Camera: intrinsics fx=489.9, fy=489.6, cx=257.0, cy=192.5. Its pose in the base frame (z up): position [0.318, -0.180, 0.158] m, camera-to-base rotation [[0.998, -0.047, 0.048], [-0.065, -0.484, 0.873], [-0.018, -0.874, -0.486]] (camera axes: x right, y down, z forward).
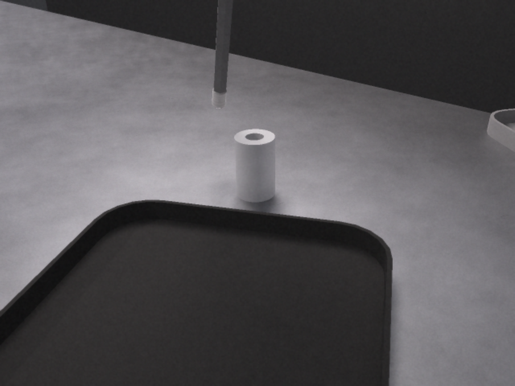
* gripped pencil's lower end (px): (218, 105)
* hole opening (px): (254, 136)
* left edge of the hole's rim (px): (245, 137)
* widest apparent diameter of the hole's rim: 19 px
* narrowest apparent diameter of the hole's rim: 7 px
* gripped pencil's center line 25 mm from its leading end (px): (220, 73)
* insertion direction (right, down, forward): [0.02, 0.87, 0.49]
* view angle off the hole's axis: 67.5°
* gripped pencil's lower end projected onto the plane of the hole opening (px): (219, 118)
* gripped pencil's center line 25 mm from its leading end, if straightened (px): (216, 68)
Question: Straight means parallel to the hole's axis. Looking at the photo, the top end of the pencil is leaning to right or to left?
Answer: right
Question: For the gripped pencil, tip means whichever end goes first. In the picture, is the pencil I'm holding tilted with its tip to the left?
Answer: Yes
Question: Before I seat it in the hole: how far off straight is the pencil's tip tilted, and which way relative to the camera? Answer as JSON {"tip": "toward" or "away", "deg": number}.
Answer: {"tip": "away", "deg": 19.4}
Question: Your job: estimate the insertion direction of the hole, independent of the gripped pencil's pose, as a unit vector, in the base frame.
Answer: [0.00, 0.00, -1.00]
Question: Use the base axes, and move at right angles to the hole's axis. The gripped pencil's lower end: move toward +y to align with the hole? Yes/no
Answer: no
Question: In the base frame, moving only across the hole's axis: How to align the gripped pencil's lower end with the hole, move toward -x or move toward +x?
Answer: +x
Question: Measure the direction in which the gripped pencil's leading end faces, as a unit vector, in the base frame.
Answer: [-0.10, 0.33, -0.94]
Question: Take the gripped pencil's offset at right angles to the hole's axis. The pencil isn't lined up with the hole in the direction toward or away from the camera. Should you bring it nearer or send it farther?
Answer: Nearer
